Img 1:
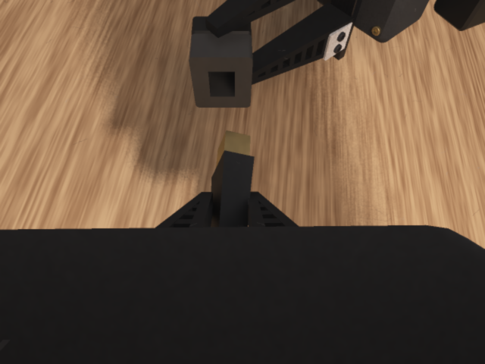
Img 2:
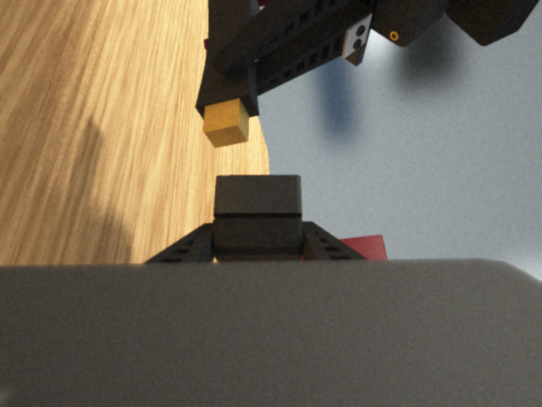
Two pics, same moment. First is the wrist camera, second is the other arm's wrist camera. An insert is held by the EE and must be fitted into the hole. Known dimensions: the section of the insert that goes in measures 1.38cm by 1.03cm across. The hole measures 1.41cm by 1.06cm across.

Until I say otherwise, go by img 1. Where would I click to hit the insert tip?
(233, 141)
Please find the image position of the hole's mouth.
(222, 84)
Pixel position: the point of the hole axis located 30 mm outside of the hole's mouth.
(220, 143)
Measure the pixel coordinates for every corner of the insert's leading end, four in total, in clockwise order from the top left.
(226, 130), (249, 135), (240, 152), (218, 147)
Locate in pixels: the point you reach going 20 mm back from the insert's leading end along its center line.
(230, 184)
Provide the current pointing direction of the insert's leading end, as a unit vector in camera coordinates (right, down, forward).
[0.05, -0.87, 0.49]
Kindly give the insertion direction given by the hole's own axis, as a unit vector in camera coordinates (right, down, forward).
[-0.02, -0.87, 0.49]
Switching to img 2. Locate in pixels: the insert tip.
(226, 137)
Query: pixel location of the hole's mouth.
(259, 191)
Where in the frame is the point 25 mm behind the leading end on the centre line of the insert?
(229, 87)
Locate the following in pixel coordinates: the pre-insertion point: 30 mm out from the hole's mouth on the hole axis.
(260, 122)
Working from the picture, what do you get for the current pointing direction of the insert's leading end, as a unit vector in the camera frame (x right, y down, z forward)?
[0.01, 0.87, -0.49]
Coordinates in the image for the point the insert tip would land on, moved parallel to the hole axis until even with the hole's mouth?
(222, 185)
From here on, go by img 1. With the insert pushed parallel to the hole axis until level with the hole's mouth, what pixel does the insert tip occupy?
(233, 105)
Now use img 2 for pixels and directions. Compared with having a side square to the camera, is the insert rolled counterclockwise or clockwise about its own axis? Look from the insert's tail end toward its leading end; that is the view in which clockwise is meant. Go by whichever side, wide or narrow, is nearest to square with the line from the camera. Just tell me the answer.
clockwise
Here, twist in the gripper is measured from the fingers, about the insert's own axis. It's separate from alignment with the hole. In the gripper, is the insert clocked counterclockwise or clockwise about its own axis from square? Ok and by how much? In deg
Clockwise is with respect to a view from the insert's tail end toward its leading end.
16.1° clockwise
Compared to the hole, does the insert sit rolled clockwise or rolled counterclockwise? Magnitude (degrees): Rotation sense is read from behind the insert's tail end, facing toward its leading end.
16.2° clockwise
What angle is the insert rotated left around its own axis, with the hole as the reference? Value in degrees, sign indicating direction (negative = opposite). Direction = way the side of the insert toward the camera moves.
16.2
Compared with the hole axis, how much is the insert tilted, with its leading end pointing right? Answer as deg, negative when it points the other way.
0.3
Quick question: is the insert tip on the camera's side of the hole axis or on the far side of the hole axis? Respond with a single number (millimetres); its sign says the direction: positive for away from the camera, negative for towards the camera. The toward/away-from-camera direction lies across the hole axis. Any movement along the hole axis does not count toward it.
-3
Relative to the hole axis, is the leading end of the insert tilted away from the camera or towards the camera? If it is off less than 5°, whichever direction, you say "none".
none
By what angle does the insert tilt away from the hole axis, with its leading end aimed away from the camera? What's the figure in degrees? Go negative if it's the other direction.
-3.9
